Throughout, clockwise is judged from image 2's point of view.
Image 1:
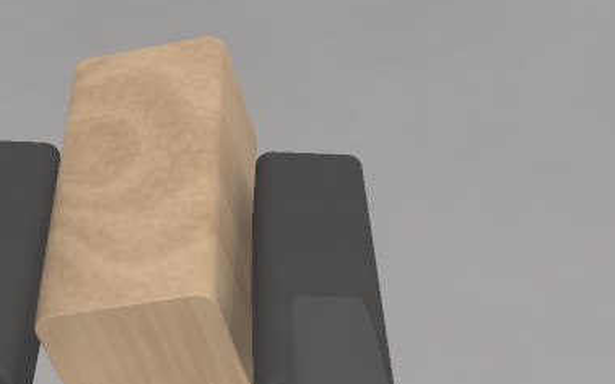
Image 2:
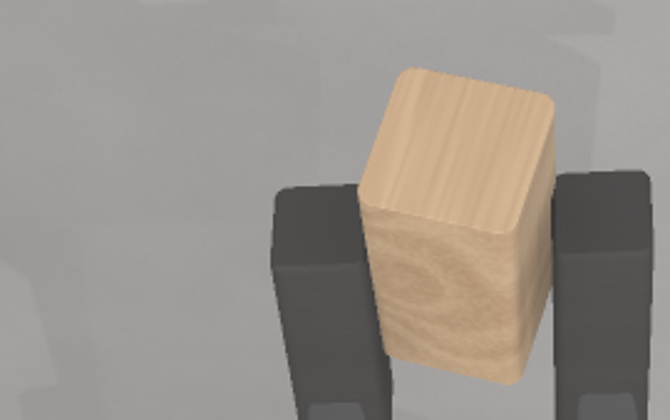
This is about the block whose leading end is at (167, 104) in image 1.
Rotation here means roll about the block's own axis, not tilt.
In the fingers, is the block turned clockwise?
Yes
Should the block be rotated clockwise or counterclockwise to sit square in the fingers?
Counterclockwise
